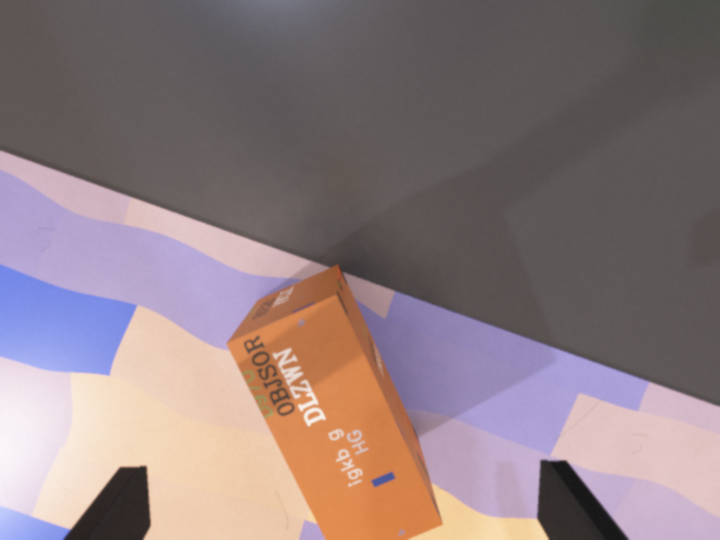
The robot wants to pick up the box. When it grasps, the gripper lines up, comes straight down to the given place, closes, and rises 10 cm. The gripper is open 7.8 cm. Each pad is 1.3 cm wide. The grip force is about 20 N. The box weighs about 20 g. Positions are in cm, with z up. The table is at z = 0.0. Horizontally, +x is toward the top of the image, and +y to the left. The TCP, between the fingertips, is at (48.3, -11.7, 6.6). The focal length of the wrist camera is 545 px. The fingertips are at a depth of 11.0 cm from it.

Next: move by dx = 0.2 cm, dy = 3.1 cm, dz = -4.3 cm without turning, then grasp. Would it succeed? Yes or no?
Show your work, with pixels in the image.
Open fingertips: (90, 402) and (373, 399)
Their height above the table: 2.3 cm
Way in: a finger hits the box at (384, 411).
Answer: No
